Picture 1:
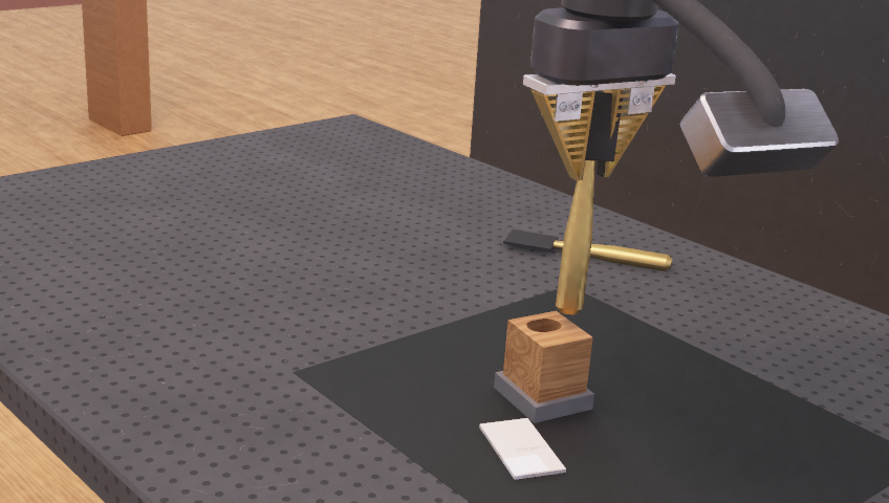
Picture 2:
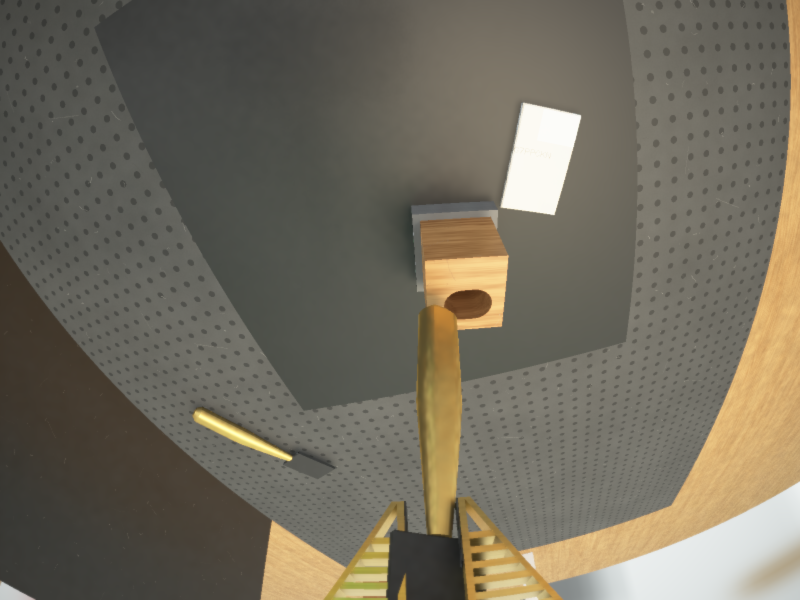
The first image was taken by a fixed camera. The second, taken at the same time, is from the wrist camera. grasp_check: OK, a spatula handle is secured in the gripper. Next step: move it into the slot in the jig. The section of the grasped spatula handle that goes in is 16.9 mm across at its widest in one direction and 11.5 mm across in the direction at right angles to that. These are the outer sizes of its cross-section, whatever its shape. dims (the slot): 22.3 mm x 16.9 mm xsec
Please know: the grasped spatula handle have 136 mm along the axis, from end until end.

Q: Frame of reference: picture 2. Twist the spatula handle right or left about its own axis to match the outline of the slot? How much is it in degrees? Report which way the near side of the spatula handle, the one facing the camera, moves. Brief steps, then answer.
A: Across its leading end, its midline runs from (427, 308) to (447, 315)
Matched to the slot, that would run from (425, 312) to (449, 311)
So it's rolled about 28° right
=> left, 28°
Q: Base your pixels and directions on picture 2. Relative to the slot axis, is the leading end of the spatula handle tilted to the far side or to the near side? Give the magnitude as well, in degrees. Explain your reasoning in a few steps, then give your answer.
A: Leading end at (437, 311)
50 mm back along its center line: (439, 409)
If it were straight, that would be at (449, 403)
The difference has a component of 4.8 px to the far side
At about 1.74 px/mm, that's 4.8 / 1.74 = 2.8 mm
Its back end leans asin(2.8 / 50) = 3° that way, so its leading end points to the near side
=> near side, 3°
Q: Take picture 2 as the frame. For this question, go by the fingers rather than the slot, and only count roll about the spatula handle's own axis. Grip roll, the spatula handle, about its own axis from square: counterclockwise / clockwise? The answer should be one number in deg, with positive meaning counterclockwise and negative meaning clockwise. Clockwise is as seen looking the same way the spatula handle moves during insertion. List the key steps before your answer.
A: Across its leading end, its midline runs from (427, 308) to (447, 315)
Square in the fingers, that would run from (425, 312) to (449, 311)
So it's rolled about 28° clockwise
=> -28
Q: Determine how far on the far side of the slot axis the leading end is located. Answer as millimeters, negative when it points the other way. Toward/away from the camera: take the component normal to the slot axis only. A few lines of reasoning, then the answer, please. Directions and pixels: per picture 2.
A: Picture 2: leading end at (437, 311), slot at (468, 304)
Picture 1: leading end at (568, 312), slot at (544, 325)
Let g be the gap along the axis, d the offset away from picture 2's camera, and s the offset to the right in picture 2
s ≈ -13.9 mm
In picture 2 it looks -0.1 mm out along the axis: 0.63 g + 0.77 d + 0.05 s = -0.1
In picture 1 it looks 9.5 mm out along the axis: 0.9 g + 0.31 d - 0.3 s = 9.5
Solving: g = 7.9 mm, d = -5.7 mm
=> -5.7
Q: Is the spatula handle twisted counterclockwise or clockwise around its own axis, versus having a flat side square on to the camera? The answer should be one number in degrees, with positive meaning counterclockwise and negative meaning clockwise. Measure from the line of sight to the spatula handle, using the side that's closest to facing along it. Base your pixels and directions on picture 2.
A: -28
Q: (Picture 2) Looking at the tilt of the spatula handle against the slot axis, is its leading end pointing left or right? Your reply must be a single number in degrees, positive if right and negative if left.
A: 5
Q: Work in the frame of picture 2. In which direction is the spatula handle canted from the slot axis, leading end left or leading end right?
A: right
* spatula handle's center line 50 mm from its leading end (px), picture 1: (578, 234)
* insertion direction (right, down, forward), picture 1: [-0.06, 0.92, 0.38]
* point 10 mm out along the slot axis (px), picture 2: (471, 319)
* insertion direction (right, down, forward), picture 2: [-0.02, -0.61, 0.79]
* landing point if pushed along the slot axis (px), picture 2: (436, 300)
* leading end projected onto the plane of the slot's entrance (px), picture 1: (567, 323)
